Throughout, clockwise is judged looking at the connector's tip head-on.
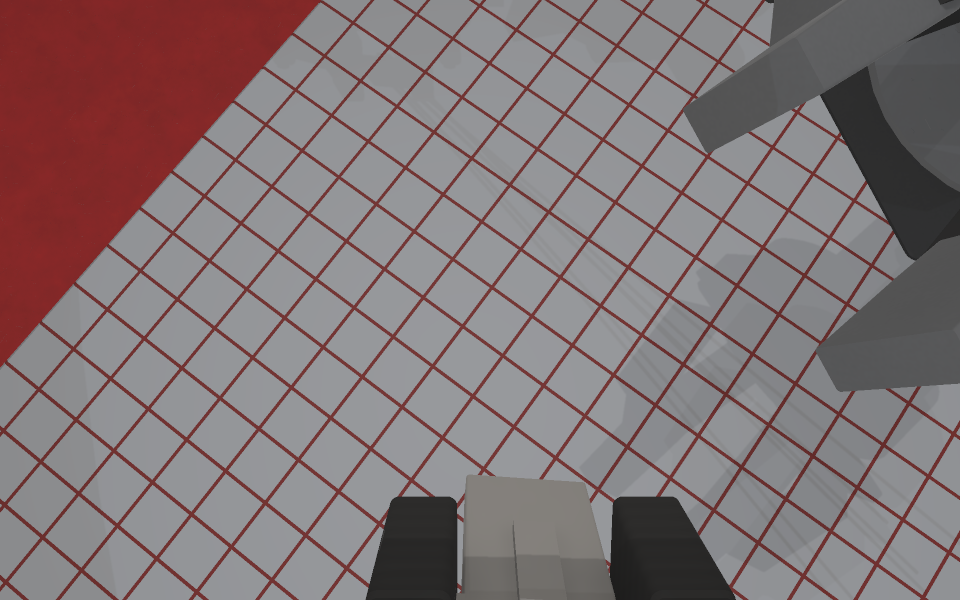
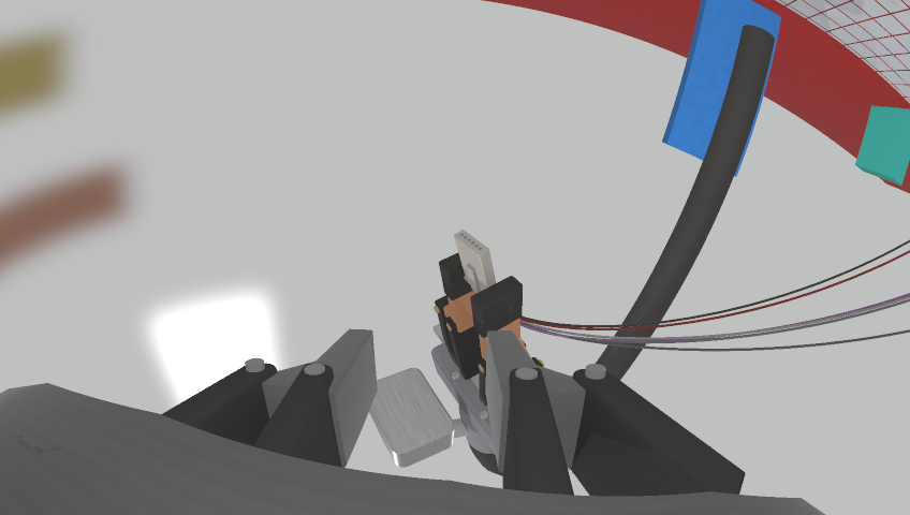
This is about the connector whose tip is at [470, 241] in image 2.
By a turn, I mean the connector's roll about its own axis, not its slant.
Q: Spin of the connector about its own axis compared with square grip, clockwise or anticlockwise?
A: Anticlockwise
